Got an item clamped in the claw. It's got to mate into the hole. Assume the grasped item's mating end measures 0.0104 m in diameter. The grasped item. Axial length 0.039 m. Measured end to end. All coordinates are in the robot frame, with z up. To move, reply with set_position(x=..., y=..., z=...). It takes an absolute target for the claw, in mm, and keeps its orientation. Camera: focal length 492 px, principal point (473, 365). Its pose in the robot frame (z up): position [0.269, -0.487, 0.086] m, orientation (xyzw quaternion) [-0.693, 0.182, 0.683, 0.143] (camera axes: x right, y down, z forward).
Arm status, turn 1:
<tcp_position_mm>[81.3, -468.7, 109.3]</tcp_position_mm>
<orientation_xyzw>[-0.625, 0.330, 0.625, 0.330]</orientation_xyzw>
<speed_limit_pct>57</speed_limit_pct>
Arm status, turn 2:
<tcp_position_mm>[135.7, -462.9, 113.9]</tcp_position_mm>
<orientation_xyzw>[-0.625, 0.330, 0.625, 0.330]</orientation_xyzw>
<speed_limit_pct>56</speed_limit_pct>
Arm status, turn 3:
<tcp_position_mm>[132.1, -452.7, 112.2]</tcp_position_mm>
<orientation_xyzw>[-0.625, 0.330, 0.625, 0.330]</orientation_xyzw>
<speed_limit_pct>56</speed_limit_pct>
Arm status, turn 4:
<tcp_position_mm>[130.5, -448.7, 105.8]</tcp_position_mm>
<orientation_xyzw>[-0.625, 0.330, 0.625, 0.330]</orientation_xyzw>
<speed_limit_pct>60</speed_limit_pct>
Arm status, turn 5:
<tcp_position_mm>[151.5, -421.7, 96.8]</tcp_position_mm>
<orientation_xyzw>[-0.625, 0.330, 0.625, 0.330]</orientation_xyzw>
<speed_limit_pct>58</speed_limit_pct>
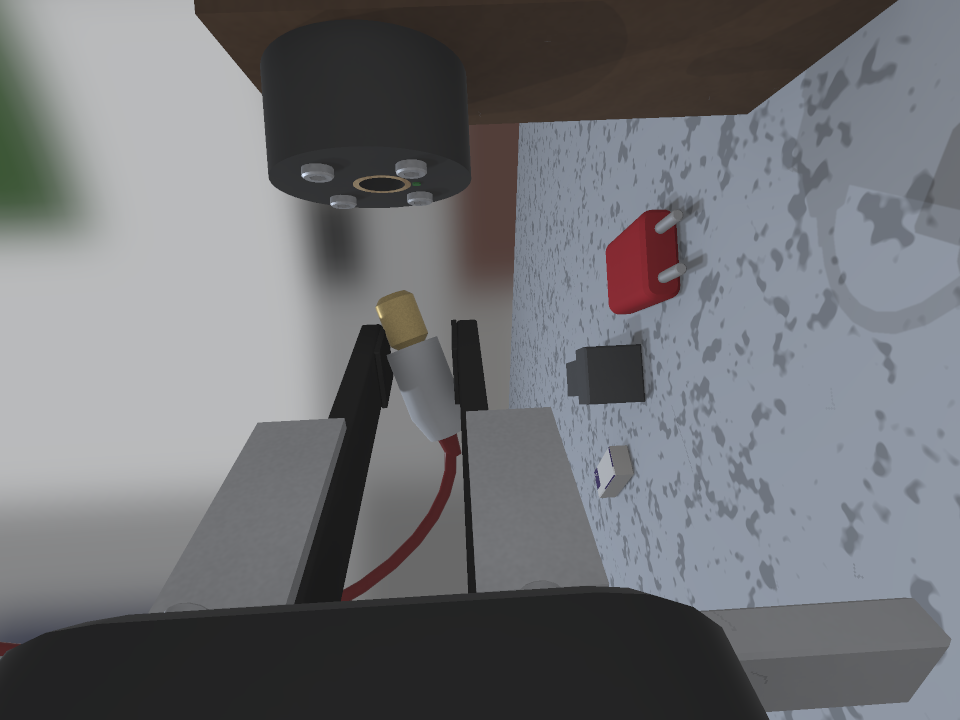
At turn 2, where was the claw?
[135.7, -462.9, 113.9]

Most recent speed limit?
58%

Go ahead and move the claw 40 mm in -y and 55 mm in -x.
set_position(x=96.5, y=-461.7, z=96.8)
